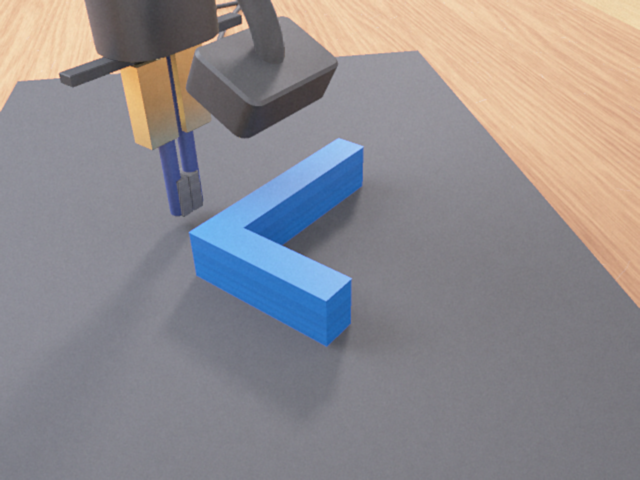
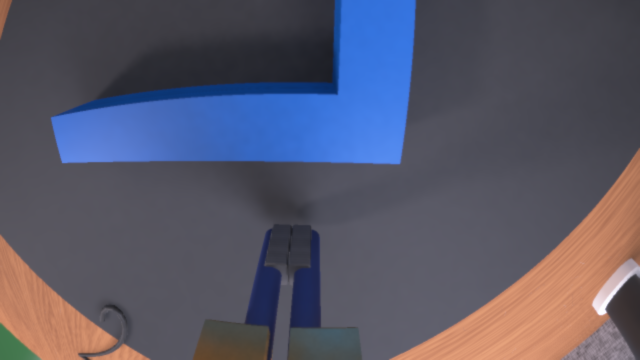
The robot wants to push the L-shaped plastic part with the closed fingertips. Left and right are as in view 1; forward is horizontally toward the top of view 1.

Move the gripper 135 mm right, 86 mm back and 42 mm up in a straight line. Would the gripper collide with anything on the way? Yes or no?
Yes
